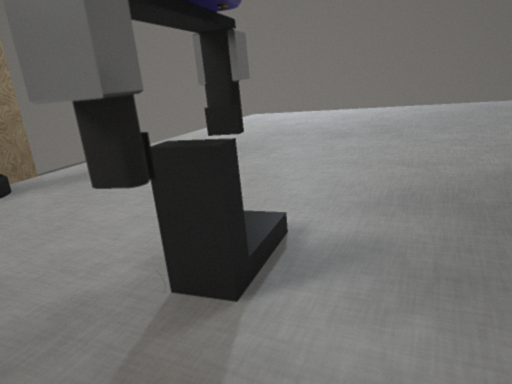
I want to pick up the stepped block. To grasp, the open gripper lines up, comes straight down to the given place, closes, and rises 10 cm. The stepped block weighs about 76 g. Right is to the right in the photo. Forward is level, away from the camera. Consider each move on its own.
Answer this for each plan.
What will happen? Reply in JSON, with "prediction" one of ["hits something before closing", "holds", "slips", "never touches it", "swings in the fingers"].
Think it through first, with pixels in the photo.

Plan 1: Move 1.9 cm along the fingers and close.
Open fingertips: (141, 229) and (227, 166)
Their height above the table: 5.1 cm
Way in: clear.
The fingers overlap it by 2.4 cm from their tips.
Width at the pads: 1.8 cm
Once gripped, the pads press on it head-on.
Weight: about 76 g
Center of mass: (220, 229), 1.7 cm horizontally from the middle of where it's gripped
The pads can hold that.
Answer: {"prediction": "holds"}

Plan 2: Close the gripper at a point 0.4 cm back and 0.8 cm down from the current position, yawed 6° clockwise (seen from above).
Open fingertips: (120, 205) and (234, 150)
Their height above the table: 6.1 cm
Way in: clear.
The fingers overlap it by 1.3 cm from their tips.
Width at the pads: 1.7 cm
Once gripped, the pads press on it head-on.
Weight: about 76 g
Center of mass: (220, 229), 1.7 cm horizontally from the middle of where it's gripped
The pads can hold that.
Answer: {"prediction": "holds"}
